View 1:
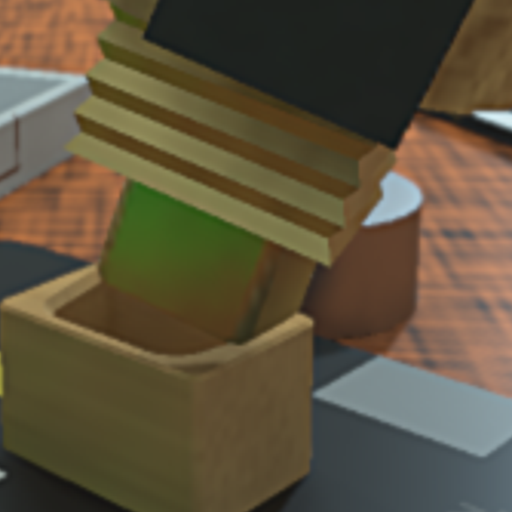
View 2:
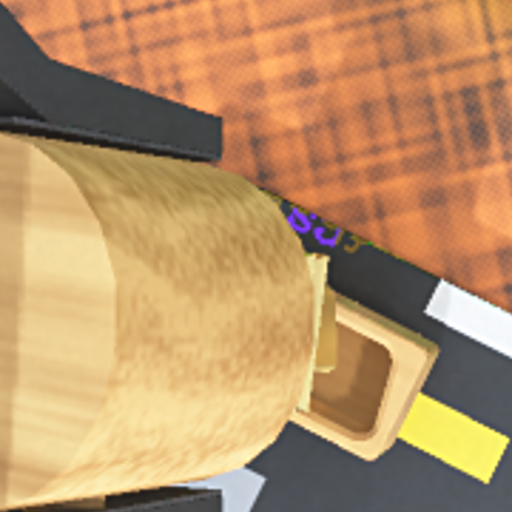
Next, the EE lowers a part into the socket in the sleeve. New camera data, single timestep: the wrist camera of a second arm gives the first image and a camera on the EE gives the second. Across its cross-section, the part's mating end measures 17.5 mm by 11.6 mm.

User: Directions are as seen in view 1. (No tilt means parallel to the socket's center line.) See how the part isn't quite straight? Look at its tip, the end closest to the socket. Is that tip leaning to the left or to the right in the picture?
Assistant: Left

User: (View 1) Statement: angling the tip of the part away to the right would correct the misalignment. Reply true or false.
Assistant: true

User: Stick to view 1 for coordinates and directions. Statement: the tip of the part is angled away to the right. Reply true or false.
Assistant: false

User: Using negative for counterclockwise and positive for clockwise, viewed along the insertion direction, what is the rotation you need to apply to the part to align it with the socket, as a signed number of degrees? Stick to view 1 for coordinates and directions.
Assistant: +19°

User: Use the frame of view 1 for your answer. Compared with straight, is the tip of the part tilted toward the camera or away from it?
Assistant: The tip is tilted 4° away from the camera.

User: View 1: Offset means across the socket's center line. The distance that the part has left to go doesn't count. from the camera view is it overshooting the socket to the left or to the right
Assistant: to the right

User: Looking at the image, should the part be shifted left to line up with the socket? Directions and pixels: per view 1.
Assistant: Yes

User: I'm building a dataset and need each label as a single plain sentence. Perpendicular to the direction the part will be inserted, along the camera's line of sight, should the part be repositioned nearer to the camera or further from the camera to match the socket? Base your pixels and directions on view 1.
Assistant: It should be repositioned further from the camera.
